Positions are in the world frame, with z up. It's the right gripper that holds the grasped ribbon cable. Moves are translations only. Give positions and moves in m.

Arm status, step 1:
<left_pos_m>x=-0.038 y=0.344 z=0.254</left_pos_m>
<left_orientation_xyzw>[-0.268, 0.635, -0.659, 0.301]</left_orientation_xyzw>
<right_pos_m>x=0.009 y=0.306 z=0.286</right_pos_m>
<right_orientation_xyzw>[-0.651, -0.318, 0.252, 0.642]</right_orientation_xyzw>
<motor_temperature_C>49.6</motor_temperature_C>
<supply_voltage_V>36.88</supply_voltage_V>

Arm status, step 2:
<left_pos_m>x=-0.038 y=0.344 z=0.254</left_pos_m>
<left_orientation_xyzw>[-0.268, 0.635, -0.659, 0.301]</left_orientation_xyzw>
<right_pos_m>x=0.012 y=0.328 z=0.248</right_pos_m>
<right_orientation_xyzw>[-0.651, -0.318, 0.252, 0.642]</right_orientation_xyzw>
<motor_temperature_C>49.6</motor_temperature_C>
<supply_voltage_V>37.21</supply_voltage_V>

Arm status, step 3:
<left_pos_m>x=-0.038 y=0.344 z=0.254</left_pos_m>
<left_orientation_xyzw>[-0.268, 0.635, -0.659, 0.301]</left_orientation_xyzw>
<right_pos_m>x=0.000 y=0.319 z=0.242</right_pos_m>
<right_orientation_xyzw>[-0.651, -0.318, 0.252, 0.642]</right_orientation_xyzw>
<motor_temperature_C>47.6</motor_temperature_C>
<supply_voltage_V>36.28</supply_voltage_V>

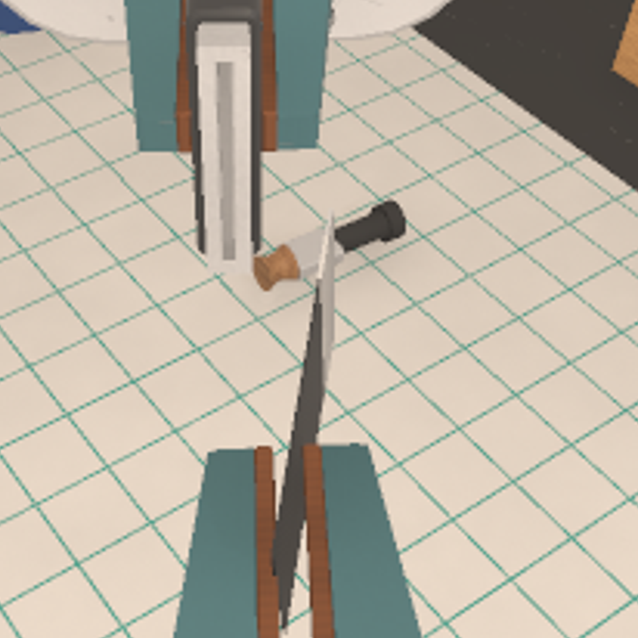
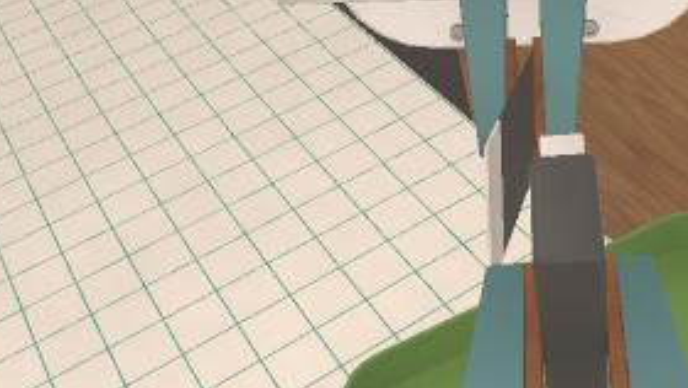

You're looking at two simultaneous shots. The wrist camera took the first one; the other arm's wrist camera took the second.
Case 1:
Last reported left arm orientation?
[-0.268, 0.635, -0.659, 0.301]

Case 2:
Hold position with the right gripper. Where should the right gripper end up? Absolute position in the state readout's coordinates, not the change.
x=0.000 y=0.319 z=0.242
